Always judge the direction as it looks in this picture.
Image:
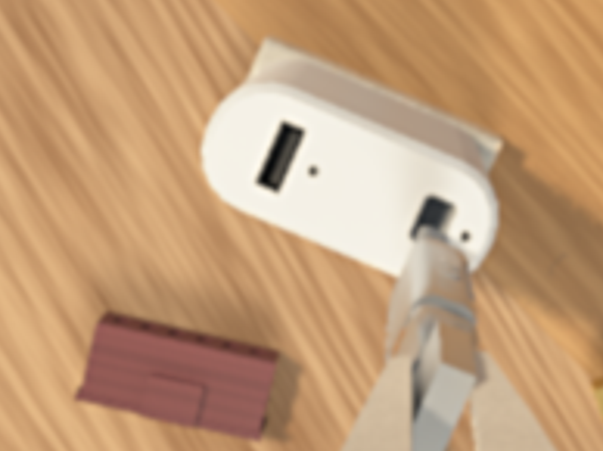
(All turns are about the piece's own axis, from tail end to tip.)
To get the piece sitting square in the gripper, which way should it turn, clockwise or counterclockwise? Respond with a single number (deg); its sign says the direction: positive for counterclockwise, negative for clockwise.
+27
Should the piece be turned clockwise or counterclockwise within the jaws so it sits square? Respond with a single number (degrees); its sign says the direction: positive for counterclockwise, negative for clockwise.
+27
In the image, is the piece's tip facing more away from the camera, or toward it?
Away
